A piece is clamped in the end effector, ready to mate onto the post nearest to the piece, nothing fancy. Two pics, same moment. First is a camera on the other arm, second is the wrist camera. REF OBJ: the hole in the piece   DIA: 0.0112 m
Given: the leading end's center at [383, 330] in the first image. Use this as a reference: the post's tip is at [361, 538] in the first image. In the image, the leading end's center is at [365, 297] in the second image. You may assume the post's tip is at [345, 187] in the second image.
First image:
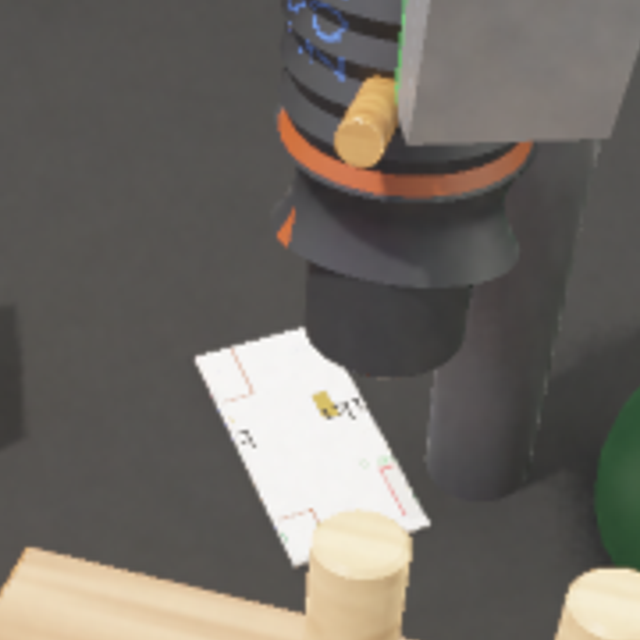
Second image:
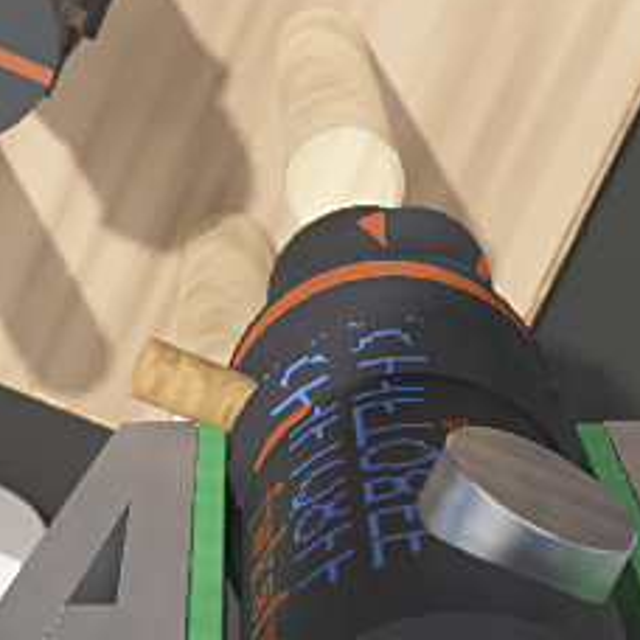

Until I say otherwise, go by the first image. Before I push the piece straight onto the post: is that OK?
Yes. It's lined up and straight, so guide it straight on.
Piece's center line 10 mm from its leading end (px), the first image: [394, 233]
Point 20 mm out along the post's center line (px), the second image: [360, 268]
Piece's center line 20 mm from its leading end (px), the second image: [387, 417]
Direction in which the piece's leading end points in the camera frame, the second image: [0.00, -0.19, 0.98]
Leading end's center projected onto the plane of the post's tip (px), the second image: [345, 187]
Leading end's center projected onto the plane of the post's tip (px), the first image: [361, 538]
